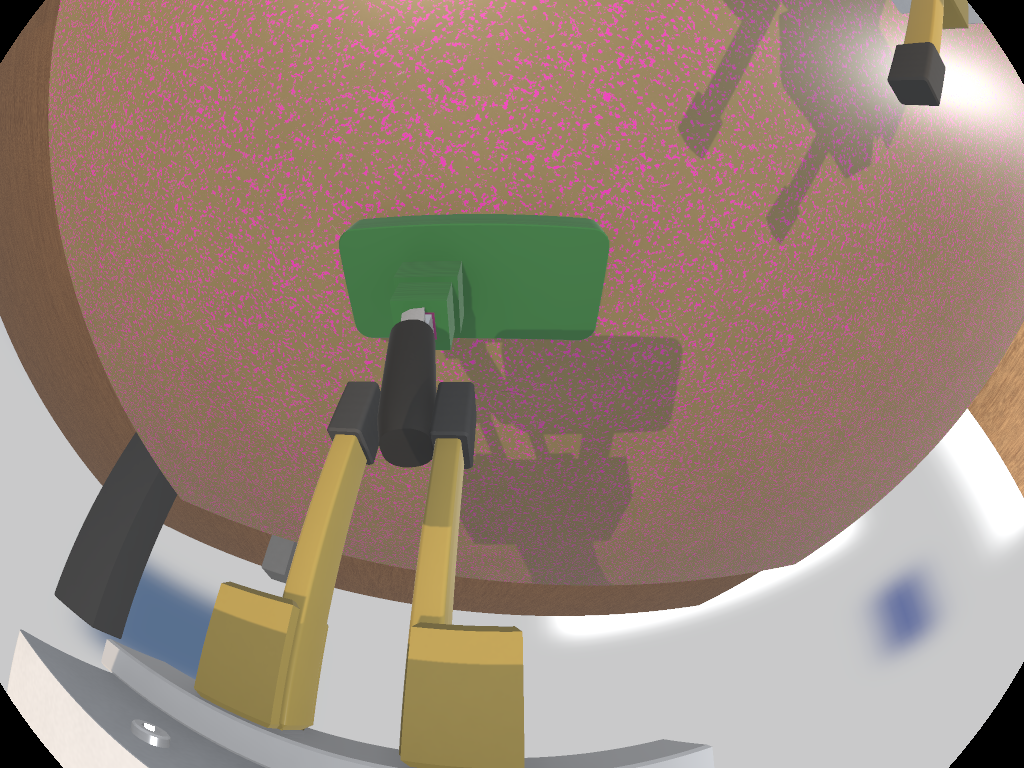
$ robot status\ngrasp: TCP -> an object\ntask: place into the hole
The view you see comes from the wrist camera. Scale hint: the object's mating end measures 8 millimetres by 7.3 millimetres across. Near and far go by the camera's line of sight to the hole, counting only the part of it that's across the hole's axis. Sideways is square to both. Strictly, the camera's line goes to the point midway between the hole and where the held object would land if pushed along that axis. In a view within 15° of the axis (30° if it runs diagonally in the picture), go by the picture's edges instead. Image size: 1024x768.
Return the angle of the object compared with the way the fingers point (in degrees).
9 degrees

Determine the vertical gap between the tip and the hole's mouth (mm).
1 mm

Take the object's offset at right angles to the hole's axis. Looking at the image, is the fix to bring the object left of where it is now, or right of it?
The fix is to bring it right.

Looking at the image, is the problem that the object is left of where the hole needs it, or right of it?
It's left of it.

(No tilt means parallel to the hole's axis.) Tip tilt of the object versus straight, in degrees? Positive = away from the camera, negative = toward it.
+4°

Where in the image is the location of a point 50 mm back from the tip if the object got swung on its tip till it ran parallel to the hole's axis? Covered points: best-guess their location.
(372, 441)

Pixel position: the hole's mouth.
(420, 326)

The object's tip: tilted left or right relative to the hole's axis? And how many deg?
Left, 8 degrees

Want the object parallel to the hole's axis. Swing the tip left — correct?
No

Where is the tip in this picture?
(414, 319)

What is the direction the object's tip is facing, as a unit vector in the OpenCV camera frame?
[-0.16, -0.63, 0.76]

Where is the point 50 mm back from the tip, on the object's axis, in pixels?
(407, 440)

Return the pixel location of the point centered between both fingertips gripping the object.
(411, 399)

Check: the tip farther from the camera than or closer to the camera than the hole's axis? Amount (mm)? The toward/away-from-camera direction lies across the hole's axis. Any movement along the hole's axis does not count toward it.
Closer, 2 mm

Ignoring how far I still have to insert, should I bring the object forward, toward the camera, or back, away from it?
I should bring it back.

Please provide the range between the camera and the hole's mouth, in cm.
12.1 cm
